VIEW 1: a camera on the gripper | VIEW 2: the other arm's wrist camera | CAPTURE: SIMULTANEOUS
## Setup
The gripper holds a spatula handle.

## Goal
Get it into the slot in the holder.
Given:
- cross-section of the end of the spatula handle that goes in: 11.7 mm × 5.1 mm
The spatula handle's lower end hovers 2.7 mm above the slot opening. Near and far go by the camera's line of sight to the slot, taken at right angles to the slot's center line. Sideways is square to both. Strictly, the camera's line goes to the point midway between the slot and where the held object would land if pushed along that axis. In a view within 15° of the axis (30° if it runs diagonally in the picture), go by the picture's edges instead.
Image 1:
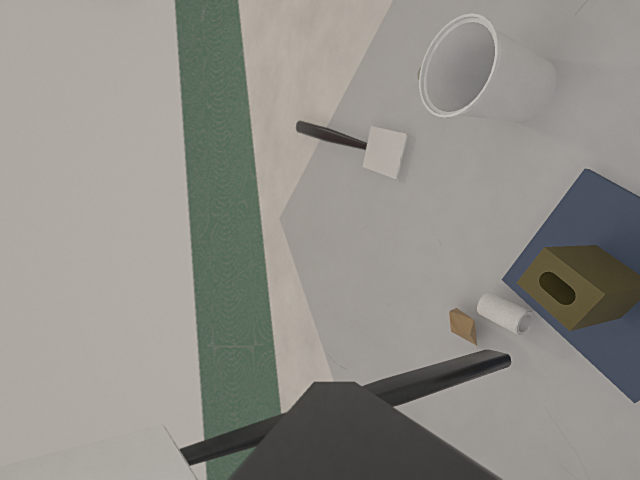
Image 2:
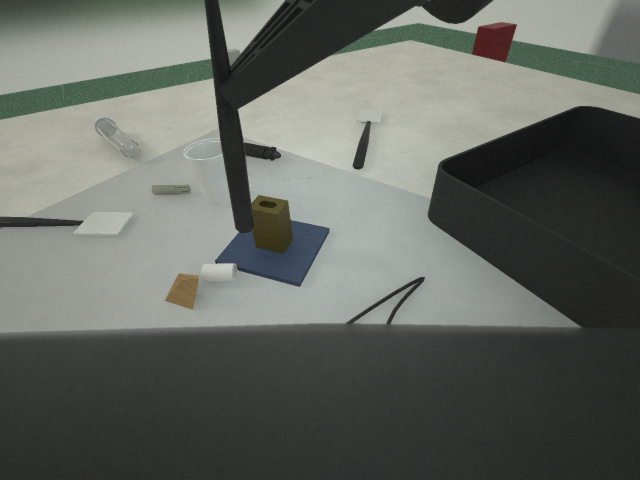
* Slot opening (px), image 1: [556, 288]
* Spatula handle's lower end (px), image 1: [502, 356]
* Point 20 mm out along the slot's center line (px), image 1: [522, 292]
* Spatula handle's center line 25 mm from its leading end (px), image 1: [463, 368]
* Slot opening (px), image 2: [267, 204]
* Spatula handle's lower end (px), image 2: [245, 231]
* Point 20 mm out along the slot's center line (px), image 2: [263, 179]
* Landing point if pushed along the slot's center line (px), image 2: [246, 234]
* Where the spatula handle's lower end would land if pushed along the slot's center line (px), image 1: [506, 355]
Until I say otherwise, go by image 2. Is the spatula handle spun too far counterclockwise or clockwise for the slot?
Counterclockwise
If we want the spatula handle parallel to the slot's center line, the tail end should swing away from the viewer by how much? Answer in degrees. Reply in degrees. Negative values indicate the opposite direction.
-1
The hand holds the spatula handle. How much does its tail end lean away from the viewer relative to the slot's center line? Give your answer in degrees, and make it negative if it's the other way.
1
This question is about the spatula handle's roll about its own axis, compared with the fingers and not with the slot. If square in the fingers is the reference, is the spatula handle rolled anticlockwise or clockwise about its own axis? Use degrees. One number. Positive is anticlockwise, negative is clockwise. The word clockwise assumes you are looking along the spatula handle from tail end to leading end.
0
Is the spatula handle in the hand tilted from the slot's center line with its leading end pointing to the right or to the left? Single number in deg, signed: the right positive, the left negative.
-4
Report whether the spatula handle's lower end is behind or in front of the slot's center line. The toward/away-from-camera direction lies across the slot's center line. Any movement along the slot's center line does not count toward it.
In front
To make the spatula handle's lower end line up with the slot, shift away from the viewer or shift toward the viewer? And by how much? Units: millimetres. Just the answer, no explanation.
29.0 mm away
